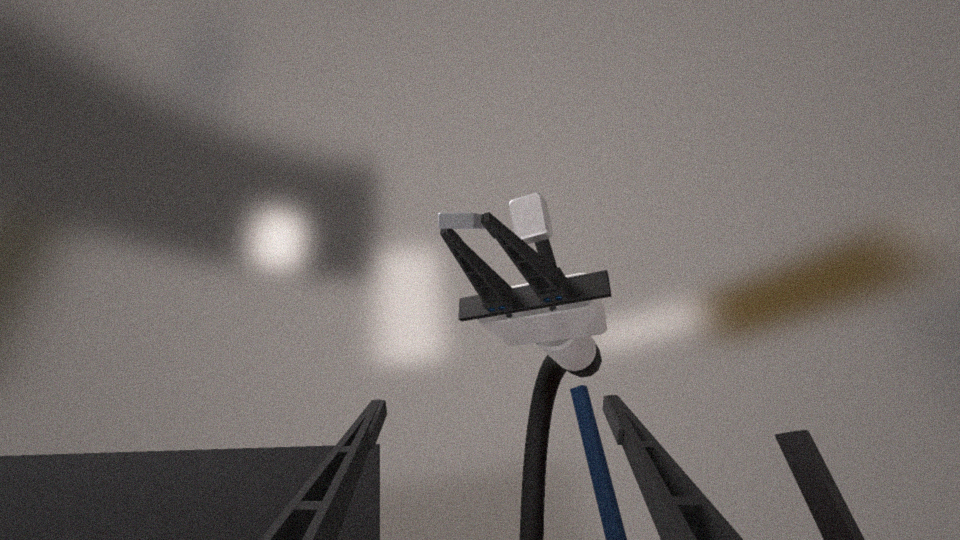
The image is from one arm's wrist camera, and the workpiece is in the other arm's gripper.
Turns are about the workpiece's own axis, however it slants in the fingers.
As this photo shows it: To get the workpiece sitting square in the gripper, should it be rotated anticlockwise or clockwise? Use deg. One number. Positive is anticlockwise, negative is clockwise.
15
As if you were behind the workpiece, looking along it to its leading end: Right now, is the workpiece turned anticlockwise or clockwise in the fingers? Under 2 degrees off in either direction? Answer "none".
Anticlockwise
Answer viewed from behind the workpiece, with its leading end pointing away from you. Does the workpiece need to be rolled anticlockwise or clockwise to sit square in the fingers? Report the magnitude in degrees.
Clockwise, 15 degrees
